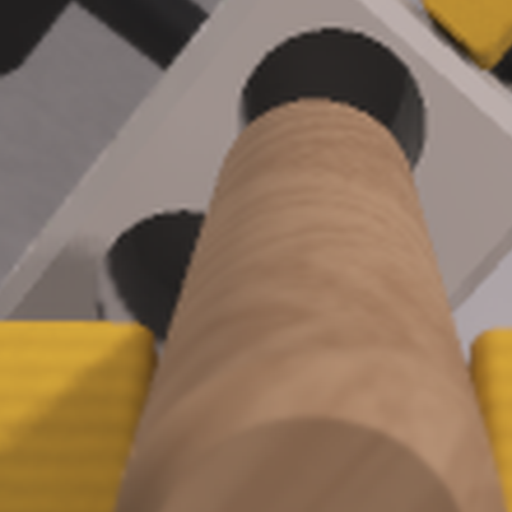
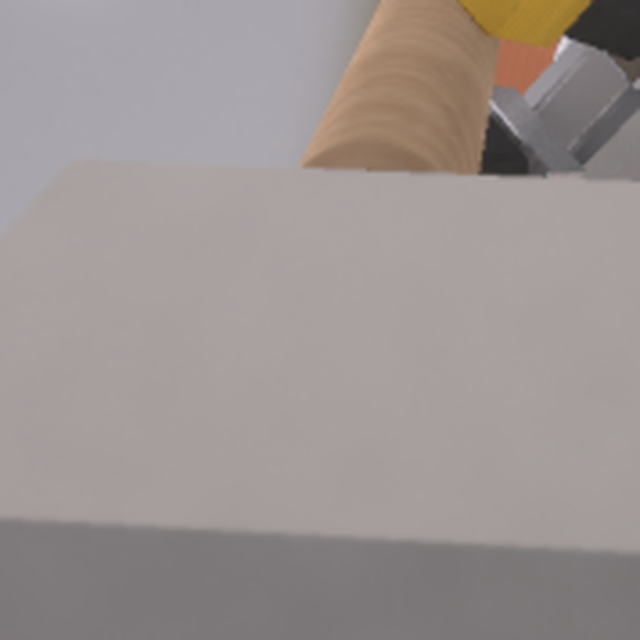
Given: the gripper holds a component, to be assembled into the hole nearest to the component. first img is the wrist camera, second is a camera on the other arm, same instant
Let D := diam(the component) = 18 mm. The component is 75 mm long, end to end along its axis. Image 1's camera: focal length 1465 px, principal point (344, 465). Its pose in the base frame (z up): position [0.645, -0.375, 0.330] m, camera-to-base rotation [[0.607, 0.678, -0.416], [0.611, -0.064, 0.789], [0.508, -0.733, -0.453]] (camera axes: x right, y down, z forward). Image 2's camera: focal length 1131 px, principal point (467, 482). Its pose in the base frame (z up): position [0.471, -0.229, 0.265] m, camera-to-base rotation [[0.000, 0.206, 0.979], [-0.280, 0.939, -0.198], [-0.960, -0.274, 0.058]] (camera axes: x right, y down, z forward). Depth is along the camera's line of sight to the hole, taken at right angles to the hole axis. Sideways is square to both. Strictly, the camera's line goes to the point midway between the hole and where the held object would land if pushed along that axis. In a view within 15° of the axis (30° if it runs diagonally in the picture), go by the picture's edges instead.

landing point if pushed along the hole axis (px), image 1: (314, 152)
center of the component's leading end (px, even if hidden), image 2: (370, 241)
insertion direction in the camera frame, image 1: [-0.02, -0.38, 0.92]
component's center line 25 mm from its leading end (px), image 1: (314, 267)
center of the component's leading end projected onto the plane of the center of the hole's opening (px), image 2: (334, 357)
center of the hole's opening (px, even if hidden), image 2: (294, 351)
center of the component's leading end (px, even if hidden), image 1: (315, 196)
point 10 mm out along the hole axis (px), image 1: (333, 144)

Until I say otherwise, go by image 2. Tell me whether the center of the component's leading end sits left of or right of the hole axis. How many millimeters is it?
3.1 mm right

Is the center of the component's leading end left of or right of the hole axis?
right
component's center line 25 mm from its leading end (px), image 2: (401, 145)

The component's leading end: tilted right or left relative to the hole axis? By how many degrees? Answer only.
0.2° left

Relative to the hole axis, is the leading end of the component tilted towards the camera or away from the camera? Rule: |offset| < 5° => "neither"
neither
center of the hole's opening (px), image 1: (331, 126)
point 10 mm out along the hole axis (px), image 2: (315, 293)
